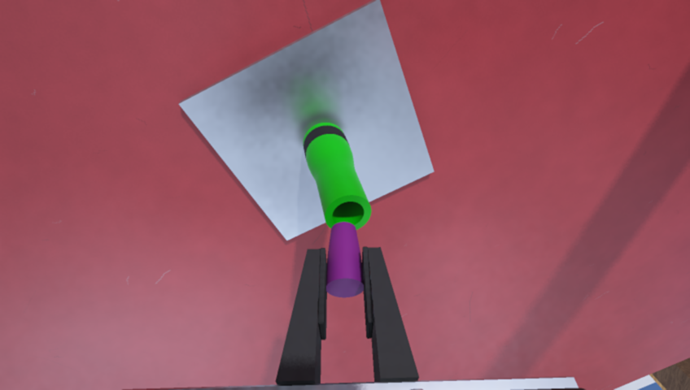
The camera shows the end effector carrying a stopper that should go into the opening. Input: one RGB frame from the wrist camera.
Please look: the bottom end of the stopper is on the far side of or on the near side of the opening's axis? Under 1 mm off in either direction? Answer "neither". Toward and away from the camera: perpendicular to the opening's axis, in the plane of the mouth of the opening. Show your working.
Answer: Tip at [343, 229], opening at [348, 214]
Gap along the axis ≈ 3.5 mm
Pushed straight in, it lands at [341, 224]
Its miss has a component of 7.6 px to the far side
Scale that way ≈ 1.76 px/mm
Offset = 7.6 / 1.76 = 4.3 mm
=> far side
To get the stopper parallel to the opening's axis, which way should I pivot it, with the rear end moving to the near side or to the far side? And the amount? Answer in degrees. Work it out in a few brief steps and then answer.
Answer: Tip at [343, 229]
20 mm back along its center line: [344, 271]
If it were straight, that would be at [353, 264]
The difference has a component of 4.6 px to the far side
At about 1.76 px/mm, that's 4.6 / 1.76 = 2.6 mm
Its rear end leans asin(2.6 / 20) = 7° that way, so its tip points to the near side
=> near side, 7 degrees
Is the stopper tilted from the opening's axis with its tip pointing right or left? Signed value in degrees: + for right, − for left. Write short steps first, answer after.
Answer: Tip at [343, 229]
20 mm back along its center line: [344, 271]
If it were straight, that would be at [353, 264]
The difference has a component of 10.9 px left
At about 2.63 px/mm, that's 10.9 / 2.63 = 4.1 mm
Its rear end leans asin(4.1 / 20) = 12° that way, so its tip points right
=> 12
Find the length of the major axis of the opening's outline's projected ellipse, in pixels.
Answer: 32 px
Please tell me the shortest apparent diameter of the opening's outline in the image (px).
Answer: 25 px
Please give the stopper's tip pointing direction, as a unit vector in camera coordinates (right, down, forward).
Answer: [-0.02, -0.72, 0.69]
